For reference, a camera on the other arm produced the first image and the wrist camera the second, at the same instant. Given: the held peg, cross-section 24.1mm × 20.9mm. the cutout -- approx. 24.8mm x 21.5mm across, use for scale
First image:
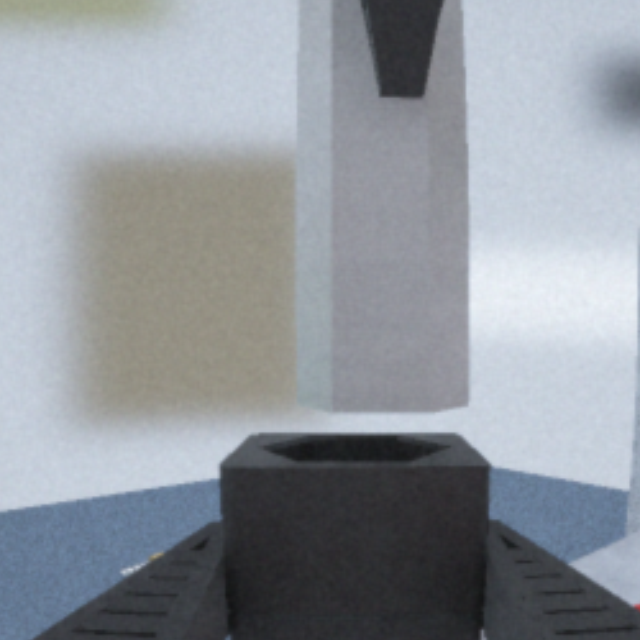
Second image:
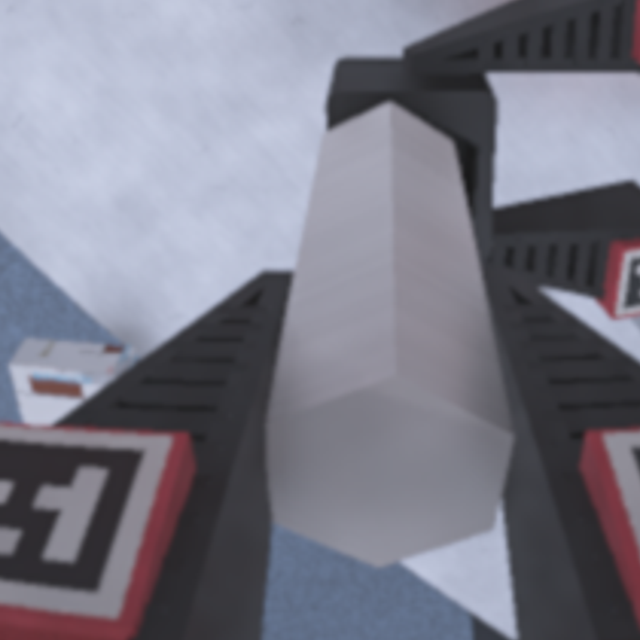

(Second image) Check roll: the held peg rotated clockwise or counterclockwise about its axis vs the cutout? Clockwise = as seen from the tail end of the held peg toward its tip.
Clockwise

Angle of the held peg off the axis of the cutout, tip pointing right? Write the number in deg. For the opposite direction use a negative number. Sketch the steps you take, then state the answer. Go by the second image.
Tip at (385, 172)
50 mm back along its center line: (385, 352)
If it were straight, that would be at (385, 352)
The difference has a component of 0.0 px left
At about 9.29 px/mm, that's 0.0 / 9.29 = 0.0 mm
Its tail end leans asin(0.0 / 50) = 0° that way
Answer: 0

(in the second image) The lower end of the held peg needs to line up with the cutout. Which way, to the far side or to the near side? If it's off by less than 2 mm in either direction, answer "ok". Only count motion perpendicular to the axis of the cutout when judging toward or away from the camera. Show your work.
The second image: tip at (385, 172), cutout at (411, 181)
The first image: tip at (382, 405), cutout at (354, 446)
Let g be the gap along the axis, d the offset away from the second image's camera, and s the offset to the right in the second image
s ≈ -4.3 mm
In the second image it looks -1.9 mm out along the axis: 0.4 g + 0.92 d + 0.04 s = -1.9
In the first image it looks 5.8 mm out along the axis: 0.99 g - 0.01 d - 0.16 s = 5.8
Solving: g = 5.1 mm, d = -4.1 mm
Answer: Far side

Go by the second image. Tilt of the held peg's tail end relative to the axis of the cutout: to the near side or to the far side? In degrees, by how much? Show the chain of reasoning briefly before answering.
If it were straight, the held peg would be seen about 23° from end-on
It's seen about 23° from end-on
Its tail end leans 23 - 23 = 0°
Answer: 0 degrees

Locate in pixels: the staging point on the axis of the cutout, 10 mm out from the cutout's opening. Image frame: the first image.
(354, 372)

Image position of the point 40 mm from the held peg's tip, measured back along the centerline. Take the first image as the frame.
(381, 125)

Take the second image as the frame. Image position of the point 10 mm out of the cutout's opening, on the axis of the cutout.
(413, 206)

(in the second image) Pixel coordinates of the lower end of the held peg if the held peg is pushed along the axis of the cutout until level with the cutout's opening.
(385, 160)

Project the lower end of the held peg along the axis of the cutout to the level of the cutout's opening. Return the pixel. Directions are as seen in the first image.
(382, 441)
